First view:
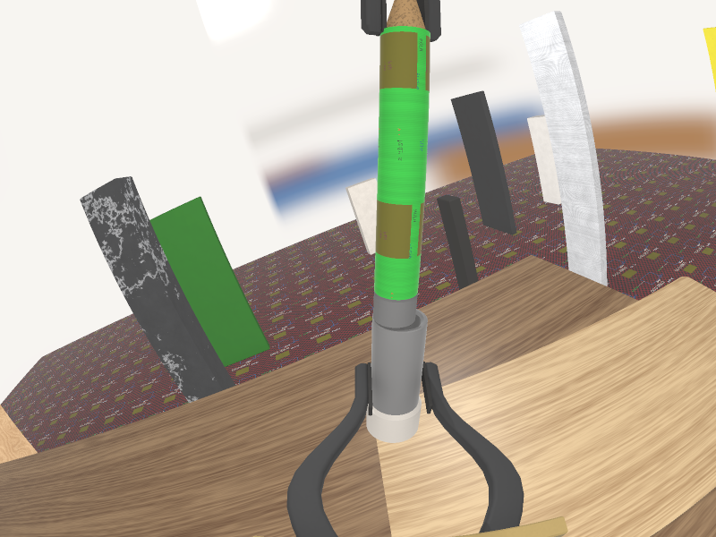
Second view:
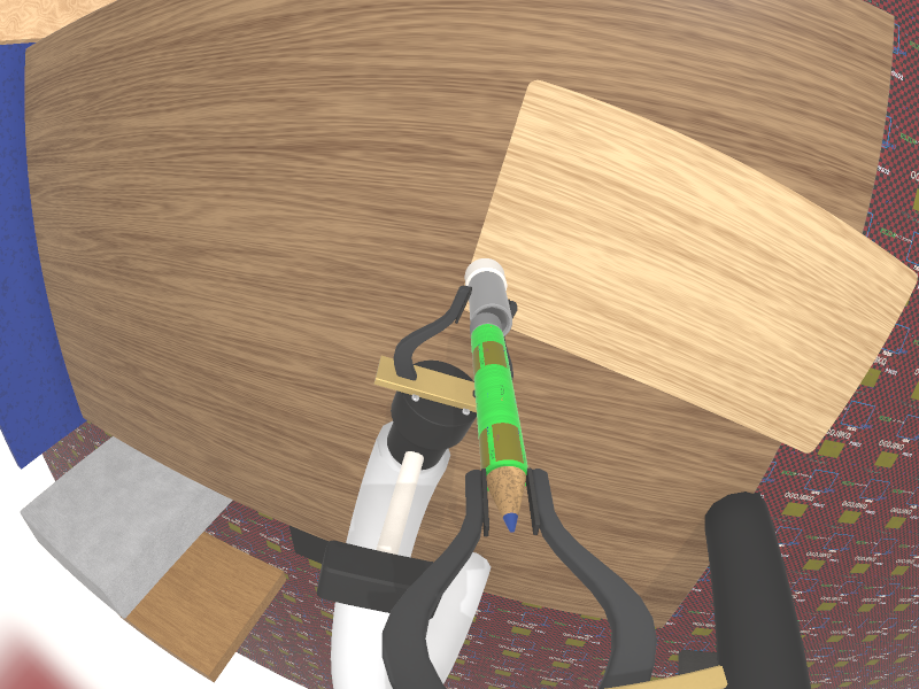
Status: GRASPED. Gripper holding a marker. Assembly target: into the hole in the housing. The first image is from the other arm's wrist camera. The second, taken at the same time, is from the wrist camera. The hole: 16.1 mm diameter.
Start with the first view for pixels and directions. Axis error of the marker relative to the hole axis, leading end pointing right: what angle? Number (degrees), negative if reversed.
-1
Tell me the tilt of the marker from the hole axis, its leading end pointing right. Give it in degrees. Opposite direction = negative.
-1
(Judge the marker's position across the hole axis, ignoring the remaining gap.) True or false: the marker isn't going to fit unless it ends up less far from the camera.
False
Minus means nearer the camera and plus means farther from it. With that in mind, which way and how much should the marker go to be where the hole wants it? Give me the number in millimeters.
+2.4 mm
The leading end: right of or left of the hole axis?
left
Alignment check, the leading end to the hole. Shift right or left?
right
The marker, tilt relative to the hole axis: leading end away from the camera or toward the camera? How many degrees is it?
0°
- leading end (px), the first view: (394, 319)
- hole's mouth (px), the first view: (400, 317)
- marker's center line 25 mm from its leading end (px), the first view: (397, 256)
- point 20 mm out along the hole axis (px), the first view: (402, 268)
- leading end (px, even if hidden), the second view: (485, 325)
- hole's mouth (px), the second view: (491, 323)
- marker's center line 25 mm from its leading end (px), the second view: (489, 353)
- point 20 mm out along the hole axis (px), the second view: (494, 344)
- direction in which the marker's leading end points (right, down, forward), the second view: [-0.02, -0.54, 0.84]
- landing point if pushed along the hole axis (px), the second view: (485, 325)
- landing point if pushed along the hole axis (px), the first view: (394, 320)
